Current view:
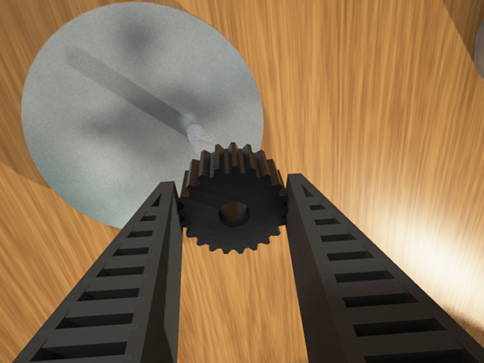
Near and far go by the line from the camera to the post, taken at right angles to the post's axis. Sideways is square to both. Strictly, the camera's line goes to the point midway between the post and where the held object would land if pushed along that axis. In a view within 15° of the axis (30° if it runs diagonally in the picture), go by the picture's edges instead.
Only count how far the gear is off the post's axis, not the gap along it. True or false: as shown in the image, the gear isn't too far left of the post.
True
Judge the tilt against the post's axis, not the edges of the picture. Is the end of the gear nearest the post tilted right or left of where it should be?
right
